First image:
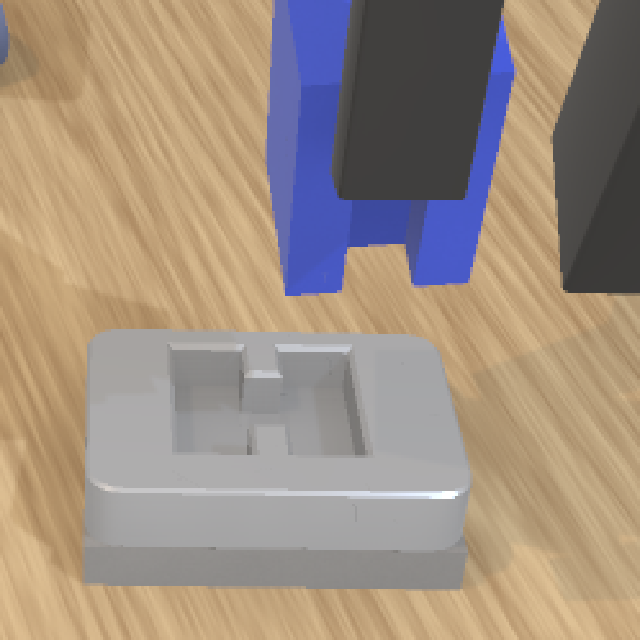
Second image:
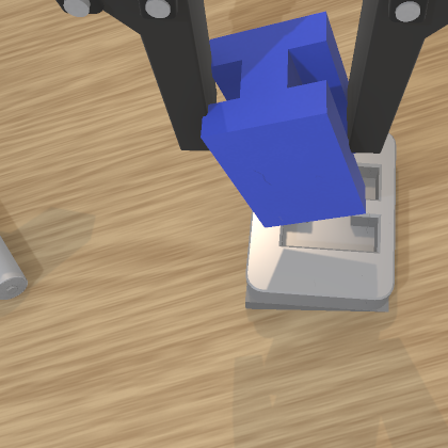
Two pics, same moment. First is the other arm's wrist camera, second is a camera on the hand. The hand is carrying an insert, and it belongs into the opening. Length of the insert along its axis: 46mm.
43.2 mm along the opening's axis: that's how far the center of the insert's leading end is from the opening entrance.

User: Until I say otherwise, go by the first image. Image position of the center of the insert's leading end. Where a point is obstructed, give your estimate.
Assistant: (364, 219)

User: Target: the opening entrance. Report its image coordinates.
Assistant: (266, 397)

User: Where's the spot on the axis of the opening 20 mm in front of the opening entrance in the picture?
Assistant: (275, 308)

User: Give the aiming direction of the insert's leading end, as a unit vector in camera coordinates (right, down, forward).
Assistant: [0.01, 0.47, 0.88]

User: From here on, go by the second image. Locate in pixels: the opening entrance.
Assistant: (331, 204)

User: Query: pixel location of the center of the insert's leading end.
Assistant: (314, 176)

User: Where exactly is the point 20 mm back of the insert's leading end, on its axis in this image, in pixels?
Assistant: (295, 137)

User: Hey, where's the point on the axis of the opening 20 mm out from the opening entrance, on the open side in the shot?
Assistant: (336, 178)

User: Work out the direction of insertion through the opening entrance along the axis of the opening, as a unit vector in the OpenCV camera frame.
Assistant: [0.00, 0.33, 0.94]

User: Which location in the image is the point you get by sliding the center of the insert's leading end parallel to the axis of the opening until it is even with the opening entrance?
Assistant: (307, 234)

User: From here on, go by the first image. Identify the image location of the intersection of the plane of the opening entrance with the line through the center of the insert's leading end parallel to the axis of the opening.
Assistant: (337, 424)

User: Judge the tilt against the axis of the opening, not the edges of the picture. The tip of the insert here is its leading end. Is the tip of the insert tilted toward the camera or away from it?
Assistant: away

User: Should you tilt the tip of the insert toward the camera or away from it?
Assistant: toward

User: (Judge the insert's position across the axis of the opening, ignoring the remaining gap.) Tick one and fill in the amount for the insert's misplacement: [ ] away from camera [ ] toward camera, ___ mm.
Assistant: Toward camera, 6.5 mm

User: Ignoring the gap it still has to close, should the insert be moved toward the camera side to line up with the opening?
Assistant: No

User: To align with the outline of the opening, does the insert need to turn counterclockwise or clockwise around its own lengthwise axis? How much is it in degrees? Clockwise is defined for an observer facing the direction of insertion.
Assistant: clockwise, 3.3°

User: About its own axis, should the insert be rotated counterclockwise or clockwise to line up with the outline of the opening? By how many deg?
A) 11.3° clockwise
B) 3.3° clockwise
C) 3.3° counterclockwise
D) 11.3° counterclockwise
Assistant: B

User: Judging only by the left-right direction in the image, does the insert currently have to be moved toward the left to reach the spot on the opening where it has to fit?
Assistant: Yes
